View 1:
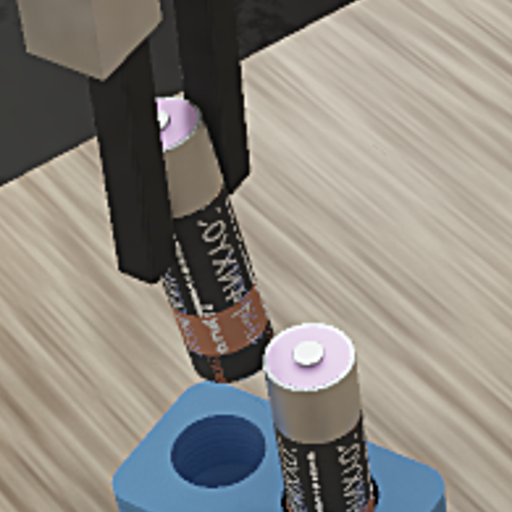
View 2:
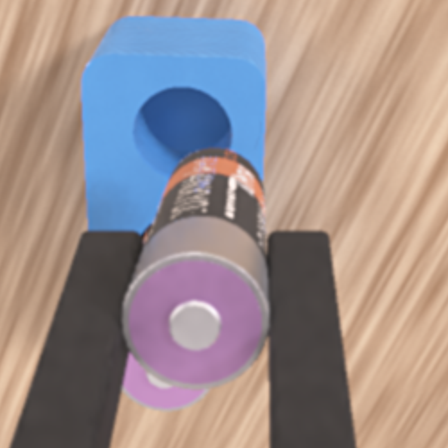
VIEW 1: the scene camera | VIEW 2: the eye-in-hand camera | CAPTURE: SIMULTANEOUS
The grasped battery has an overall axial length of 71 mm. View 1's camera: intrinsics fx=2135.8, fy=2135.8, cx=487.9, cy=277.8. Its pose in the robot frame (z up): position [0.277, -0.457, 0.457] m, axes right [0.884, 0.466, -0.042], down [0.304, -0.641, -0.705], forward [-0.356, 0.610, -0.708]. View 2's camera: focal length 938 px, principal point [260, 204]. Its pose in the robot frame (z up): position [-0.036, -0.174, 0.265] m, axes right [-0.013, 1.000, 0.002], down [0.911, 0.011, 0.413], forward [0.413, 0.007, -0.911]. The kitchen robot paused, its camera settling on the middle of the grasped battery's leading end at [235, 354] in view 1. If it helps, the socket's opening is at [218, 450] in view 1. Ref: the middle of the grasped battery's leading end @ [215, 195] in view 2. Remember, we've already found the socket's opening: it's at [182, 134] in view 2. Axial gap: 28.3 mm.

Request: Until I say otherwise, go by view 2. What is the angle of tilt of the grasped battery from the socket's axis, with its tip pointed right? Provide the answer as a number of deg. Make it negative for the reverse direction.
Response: 1
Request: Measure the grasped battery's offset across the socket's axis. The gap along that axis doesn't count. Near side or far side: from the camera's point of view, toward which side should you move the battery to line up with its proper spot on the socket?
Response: Near side
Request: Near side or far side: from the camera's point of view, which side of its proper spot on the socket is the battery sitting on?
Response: Far side
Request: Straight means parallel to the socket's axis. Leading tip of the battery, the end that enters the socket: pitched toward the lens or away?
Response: Away
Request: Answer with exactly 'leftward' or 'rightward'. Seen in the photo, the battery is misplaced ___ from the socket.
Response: rightward
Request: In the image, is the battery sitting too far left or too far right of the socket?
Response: Right
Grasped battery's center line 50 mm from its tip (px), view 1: [179, 194]
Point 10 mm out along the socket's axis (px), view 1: [213, 424]
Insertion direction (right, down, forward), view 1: [0.04, 0.71, 0.71]
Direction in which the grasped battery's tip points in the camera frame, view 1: [0.18, 0.74, 0.64]
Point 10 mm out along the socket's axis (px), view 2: [179, 149]
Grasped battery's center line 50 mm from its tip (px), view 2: [202, 275]
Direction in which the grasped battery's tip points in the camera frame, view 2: [-0.01, -0.27, 0.96]
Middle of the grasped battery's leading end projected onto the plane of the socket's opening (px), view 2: [220, 148]
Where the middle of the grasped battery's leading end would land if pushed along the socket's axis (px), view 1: [249, 430]
